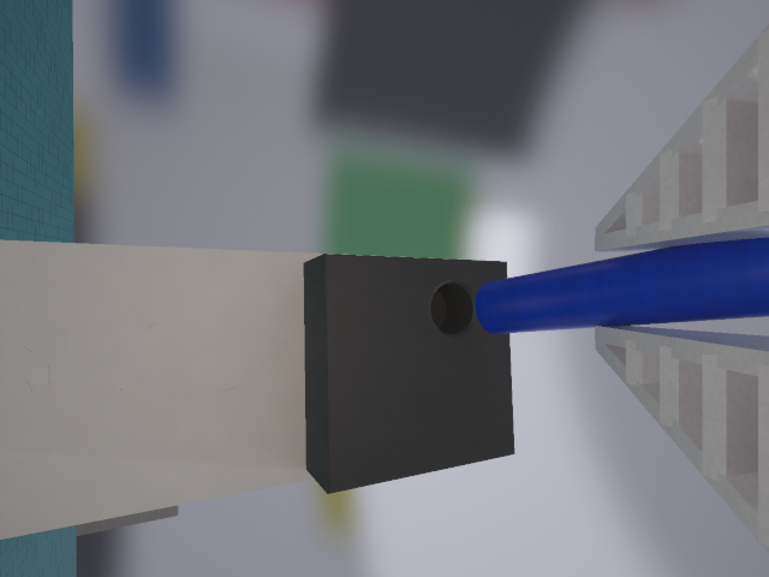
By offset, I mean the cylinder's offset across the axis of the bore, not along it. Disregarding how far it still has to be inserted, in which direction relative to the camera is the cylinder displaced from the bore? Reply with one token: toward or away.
away
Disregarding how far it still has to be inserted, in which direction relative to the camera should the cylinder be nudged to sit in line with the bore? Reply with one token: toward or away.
toward
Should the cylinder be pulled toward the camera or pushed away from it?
pulled
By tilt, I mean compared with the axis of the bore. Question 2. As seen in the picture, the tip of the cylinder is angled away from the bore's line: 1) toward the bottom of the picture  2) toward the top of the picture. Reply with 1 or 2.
1
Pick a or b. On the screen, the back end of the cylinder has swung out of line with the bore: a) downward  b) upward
b
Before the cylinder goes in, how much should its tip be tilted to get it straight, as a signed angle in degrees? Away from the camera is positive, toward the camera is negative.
+9°
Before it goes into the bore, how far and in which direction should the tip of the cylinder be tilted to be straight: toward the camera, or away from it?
9° away from the camera
